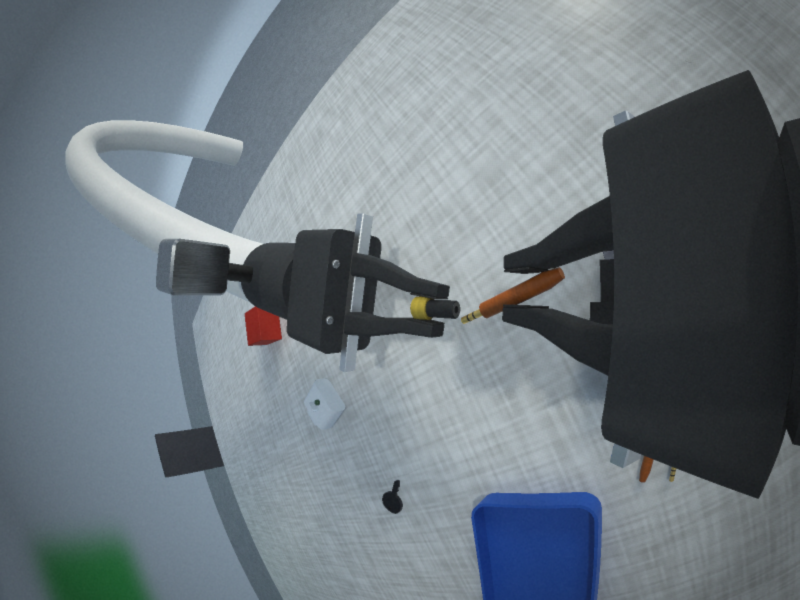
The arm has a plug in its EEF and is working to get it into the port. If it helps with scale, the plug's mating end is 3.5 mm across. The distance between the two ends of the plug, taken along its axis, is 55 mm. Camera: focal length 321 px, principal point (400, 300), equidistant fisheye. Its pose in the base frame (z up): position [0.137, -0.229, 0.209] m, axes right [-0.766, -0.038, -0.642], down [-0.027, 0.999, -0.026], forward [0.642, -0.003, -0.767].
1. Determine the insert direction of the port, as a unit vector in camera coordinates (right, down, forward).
[-0.77, -0.03, 0.64]

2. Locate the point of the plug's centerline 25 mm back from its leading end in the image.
(503, 301)

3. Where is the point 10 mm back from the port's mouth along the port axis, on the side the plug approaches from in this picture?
(474, 310)

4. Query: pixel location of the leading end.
(462, 320)

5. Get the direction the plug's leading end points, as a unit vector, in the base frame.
[0.90, 0.39, -0.18]

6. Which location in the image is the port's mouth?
(456, 309)

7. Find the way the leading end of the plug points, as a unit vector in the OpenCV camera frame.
[-0.59, 0.37, 0.72]

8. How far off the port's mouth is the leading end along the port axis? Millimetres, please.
3.1 mm

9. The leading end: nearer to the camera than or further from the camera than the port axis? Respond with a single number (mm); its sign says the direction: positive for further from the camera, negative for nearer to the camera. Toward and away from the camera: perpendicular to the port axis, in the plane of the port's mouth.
+1.3

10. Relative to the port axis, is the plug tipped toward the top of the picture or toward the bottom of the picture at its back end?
up

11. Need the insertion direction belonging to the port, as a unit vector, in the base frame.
[1.00, 0.00, 0.00]

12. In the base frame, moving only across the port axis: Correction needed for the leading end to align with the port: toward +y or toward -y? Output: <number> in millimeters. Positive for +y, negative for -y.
-5.2

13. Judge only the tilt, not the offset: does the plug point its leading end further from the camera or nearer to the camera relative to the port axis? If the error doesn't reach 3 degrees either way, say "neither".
further

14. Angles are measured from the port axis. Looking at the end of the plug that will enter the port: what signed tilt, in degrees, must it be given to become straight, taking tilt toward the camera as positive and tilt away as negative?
13°

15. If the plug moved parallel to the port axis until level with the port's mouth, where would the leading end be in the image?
(456, 320)
